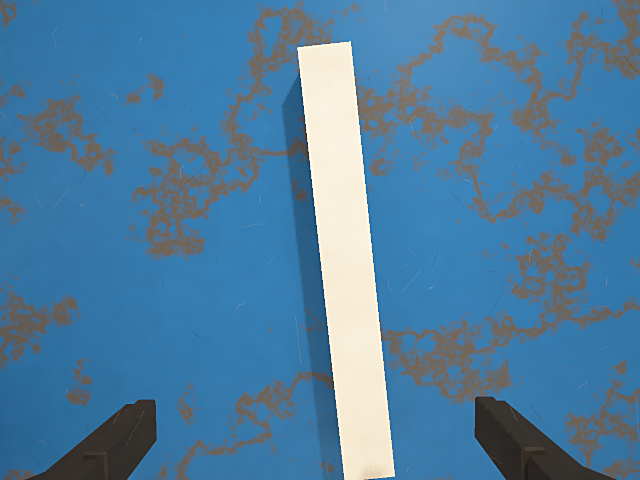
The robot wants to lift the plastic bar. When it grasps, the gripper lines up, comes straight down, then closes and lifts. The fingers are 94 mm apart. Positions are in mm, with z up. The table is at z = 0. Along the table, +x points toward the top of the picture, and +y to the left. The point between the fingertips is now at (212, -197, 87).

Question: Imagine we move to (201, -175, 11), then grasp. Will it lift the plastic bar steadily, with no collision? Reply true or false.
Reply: false

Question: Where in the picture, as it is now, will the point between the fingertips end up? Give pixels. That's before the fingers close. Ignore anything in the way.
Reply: (274, 355)

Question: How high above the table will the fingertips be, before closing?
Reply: 11 mm
